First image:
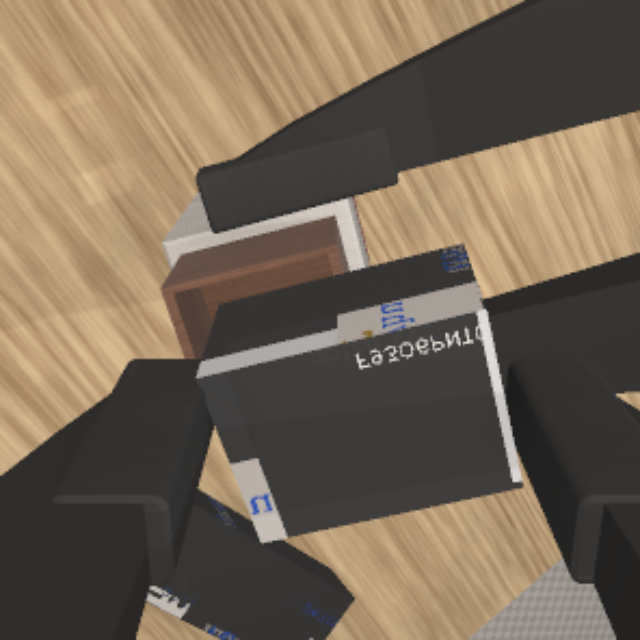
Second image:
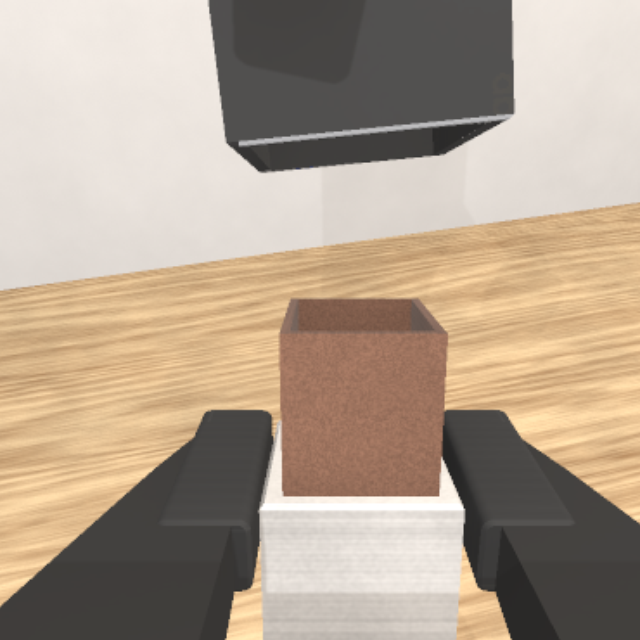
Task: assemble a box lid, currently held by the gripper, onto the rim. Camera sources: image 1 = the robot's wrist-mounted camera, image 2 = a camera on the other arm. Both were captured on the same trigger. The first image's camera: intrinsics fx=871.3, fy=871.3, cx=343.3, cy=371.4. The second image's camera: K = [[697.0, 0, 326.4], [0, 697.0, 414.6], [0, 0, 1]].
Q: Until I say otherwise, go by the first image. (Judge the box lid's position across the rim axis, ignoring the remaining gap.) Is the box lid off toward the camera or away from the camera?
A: toward the camera
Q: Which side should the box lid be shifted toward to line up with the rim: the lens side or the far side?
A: the far side
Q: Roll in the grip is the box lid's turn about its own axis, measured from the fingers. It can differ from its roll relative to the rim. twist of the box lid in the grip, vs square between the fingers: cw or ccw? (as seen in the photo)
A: ccw
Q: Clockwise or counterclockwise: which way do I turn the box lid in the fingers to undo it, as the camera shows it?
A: clockwise
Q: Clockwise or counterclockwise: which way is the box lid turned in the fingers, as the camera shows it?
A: counterclockwise
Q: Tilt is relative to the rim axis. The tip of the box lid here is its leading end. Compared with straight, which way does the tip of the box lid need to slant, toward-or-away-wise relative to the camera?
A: Away from the camera
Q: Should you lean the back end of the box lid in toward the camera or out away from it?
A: toward
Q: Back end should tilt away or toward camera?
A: toward
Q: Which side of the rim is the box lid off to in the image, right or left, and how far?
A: Right, 14.4 mm
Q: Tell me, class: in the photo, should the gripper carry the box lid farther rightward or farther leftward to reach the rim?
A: It should carry it farther leftward.
